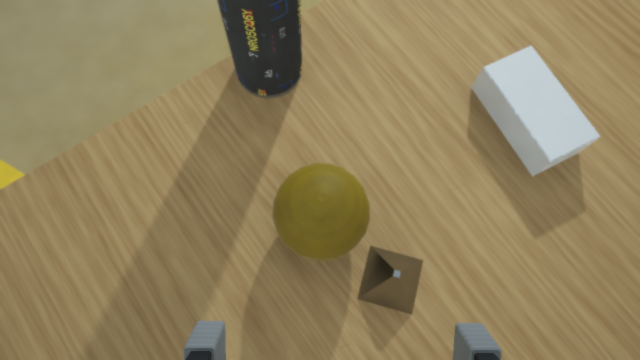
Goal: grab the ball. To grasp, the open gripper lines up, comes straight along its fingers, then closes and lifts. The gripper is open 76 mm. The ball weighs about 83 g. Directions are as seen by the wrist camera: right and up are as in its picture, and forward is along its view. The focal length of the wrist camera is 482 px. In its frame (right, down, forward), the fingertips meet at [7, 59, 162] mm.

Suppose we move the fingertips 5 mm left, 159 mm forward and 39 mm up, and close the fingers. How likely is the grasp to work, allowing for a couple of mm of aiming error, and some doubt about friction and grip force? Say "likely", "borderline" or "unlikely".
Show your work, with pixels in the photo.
Open fingertips: [265, 209] and [379, 211]
Their height above the table: 31 mm
Way in: clear.
The fingers overlap it by 33 mm from their tips.
Width at the pads: 63 mm
Once gripped, the pads press on it head-on.
Weight: about 83 g
Center of mass: [321, 211]
The pads can hold that.
Answer: likely

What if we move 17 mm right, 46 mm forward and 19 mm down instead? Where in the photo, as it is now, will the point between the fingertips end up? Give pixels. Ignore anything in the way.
[375, 359]

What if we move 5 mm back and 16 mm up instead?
[340, 312]

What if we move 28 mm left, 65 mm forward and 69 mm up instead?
[274, 158]
